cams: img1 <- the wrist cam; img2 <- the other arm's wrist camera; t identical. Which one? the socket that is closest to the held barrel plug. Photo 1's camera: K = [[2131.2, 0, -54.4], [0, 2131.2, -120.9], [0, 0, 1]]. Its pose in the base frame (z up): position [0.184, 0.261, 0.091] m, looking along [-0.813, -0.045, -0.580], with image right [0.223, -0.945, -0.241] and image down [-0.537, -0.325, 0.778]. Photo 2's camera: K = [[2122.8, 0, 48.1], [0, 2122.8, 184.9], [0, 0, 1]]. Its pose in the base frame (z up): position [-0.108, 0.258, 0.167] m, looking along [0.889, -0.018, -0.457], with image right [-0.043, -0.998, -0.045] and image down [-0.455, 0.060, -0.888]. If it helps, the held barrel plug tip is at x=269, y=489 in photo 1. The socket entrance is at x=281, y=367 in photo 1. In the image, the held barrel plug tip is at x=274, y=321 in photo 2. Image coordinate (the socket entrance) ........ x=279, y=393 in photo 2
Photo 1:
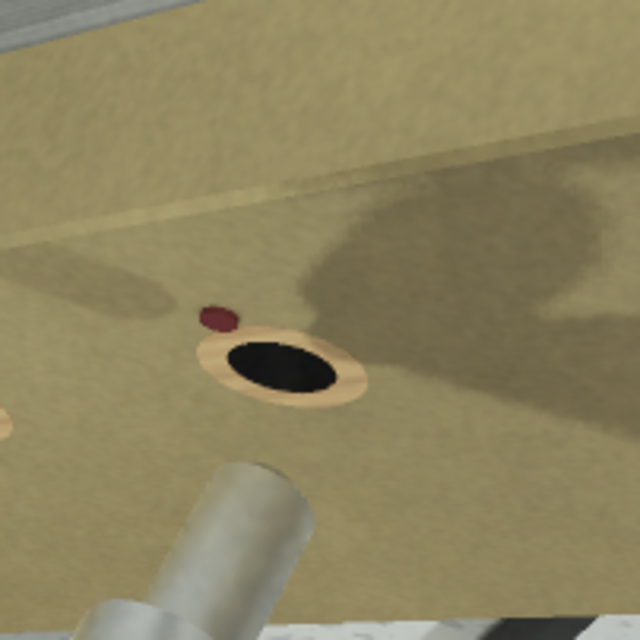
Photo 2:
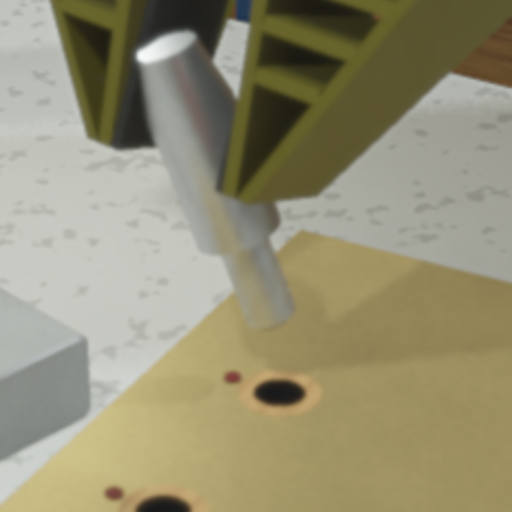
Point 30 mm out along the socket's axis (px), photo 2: x=280, y=141
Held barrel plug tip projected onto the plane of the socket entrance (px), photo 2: x=273, y=381
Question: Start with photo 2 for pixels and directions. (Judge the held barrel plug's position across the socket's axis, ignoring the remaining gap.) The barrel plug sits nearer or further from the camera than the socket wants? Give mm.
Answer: Further, 2.3 mm.
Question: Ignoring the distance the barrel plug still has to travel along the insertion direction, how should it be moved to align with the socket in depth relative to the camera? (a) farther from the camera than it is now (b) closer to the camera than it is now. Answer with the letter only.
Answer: b
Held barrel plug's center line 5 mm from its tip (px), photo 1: x=227, y=568
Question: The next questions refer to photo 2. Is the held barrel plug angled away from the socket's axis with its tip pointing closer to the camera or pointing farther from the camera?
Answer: Closer
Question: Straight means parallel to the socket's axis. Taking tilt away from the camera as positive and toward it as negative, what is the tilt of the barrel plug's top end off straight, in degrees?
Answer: +4°
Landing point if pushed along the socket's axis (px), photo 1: x=292, y=349
